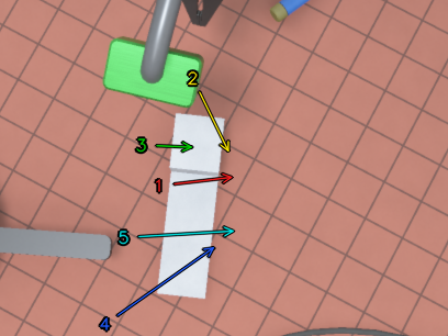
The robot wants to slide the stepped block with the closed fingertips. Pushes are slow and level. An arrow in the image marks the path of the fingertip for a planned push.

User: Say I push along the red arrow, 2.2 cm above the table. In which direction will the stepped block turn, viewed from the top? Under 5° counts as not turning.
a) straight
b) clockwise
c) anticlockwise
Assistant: a
